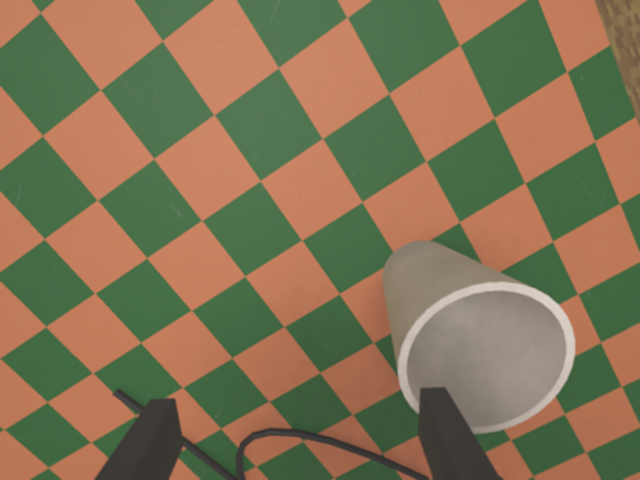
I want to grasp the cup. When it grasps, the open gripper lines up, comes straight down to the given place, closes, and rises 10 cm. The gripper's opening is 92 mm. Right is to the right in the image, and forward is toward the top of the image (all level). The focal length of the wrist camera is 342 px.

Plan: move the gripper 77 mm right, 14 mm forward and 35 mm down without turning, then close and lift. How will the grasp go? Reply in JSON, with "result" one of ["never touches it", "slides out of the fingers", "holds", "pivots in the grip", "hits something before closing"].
{"result": "holds"}
